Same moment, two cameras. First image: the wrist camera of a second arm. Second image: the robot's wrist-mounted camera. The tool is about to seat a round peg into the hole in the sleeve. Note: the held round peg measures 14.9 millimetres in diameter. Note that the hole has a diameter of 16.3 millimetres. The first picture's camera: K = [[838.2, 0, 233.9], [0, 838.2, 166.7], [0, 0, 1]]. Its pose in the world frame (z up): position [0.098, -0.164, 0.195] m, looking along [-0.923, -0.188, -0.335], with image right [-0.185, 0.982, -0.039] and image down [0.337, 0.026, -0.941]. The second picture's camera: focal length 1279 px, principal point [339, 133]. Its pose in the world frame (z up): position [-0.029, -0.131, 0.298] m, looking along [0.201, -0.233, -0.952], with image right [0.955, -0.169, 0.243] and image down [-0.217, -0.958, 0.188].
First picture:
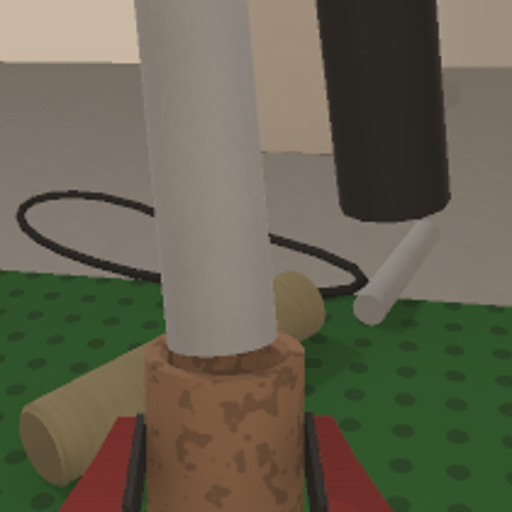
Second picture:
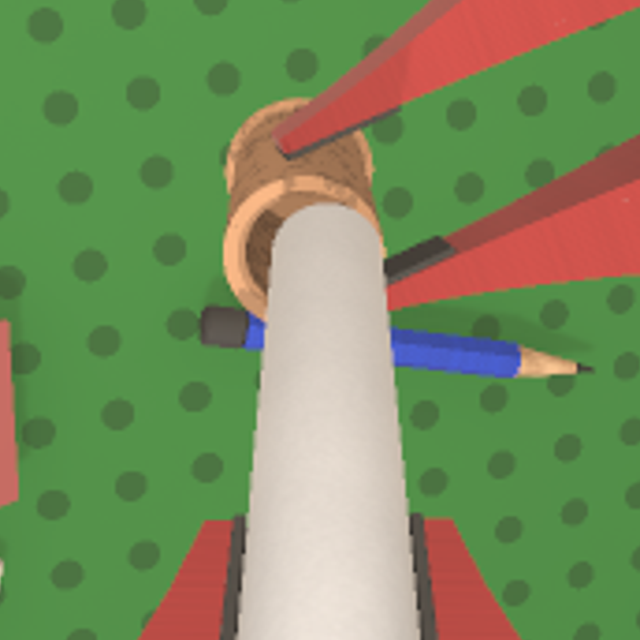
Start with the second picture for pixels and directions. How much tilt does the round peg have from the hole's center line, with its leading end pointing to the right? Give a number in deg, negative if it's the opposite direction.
2

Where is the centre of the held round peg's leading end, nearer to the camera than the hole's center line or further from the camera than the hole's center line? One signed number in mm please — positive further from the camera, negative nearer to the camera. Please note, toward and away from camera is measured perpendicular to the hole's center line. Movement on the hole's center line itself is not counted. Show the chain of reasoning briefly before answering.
The second picture: leading end at [327, 254], hole at [304, 254]
The first picture: leading end at [222, 339], hole at [224, 350]
Let g be the gap along the axis, d the offset away from the second picture's camera, and s the offset to the right in the second picture
s ≈ 3.1 mm
In the second picture it looks 0.1 mm out along the axis: 0.32 g + 0.95 d - 0.03 s = 0.1
In the first picture it looks 1.4 mm out along the axis: 0.94 g + 0.1 d - 0.33 s = 1.4
Solving: g = 2.7 mm, d = -0.7 mm
So: -0.7

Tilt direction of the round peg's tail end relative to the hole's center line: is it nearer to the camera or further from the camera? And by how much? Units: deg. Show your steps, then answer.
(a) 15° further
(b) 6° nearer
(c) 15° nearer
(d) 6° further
Leading end at [327, 254]
50 mm back along its center line: [328, 467]
If it were straight, that would be at [344, 418]
The difference has a component of 49.1 px further from the camera
At about 9.35 px/mm, that's 49.1 / 9.35 = 5.3 mm
Its tail end leans asin(5.3 / 50) = 6° that way, so its leading end points nearer to the camera
So: d

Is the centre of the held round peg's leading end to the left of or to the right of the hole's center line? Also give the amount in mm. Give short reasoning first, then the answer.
Leading end at [327, 254], hole at [304, 254]
Gap along the axis ≈ 2.7 mm
Pushed straight in, it lands at [326, 248]
Its miss has a component of 22.8 px to the right
Scale that way ≈ 7.24 px/mm
Offset = 22.8 / 7.24 = 3.1 mm
So: right, 3.1 mm

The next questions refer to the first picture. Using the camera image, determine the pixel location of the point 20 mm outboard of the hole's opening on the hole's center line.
[224, 209]

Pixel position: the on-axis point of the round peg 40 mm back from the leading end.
[195, 43]

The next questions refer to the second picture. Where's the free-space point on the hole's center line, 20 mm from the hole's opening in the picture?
[306, 307]

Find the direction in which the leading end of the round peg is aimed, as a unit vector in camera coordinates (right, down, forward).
[-0.01, -0.33, 0.94]

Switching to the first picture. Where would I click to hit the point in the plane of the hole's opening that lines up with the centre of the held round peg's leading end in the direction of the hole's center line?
[222, 358]
